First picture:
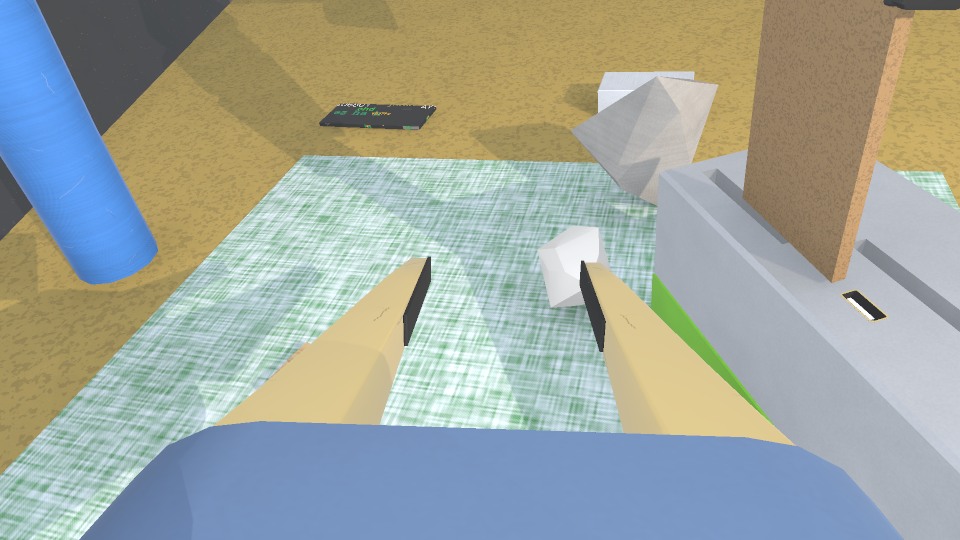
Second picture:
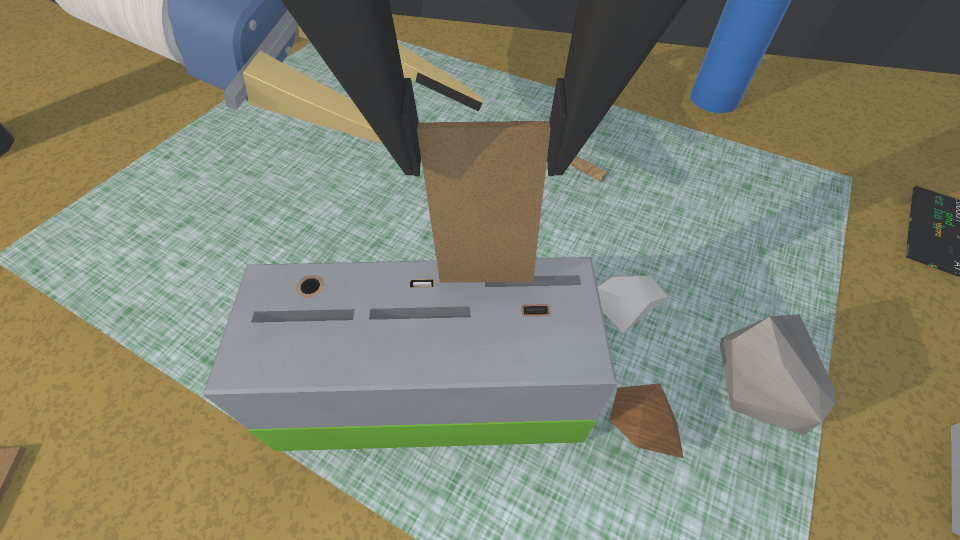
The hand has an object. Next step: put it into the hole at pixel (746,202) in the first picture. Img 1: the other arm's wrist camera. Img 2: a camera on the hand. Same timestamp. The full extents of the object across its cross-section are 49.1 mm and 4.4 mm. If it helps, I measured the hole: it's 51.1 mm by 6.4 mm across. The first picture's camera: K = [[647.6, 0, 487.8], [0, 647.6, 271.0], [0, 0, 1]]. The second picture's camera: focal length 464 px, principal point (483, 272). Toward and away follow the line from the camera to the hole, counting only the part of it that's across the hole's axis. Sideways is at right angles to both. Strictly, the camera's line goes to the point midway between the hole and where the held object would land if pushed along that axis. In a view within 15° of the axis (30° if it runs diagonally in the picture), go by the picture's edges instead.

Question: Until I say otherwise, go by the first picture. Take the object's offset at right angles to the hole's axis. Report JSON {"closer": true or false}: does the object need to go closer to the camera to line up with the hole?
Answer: {"closer": false}
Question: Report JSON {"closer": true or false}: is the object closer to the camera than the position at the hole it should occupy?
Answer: {"closer": true}
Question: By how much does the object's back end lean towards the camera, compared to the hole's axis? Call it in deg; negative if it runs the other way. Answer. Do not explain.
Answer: 2
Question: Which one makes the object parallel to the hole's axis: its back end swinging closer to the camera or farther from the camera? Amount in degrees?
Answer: Farther, 2 degrees
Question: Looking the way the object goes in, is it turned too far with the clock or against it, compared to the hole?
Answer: With it
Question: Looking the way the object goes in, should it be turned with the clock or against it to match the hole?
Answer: Against it
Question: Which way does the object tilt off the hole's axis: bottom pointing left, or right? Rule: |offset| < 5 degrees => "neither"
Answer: neither
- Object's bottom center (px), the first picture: (789, 235)
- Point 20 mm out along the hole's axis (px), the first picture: (754, 153)
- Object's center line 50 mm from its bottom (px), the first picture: (814, 91)
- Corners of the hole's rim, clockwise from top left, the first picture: (701, 172), (716, 168), (800, 239), (782, 244)
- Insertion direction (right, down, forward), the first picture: [0.12, 0.77, 0.62]
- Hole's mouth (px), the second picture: (532, 281)
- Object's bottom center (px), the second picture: (486, 279)
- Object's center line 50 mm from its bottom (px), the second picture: (485, 211)
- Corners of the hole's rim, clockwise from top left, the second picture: (484, 277), (579, 275), (581, 285), (484, 287)
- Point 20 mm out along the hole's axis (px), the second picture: (536, 258)
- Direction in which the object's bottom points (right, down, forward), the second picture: [0.02, 0.62, 0.79]
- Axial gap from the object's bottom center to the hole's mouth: 2 mm
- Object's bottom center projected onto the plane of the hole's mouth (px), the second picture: (486, 281)
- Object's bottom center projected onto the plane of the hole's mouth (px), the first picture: (788, 240)
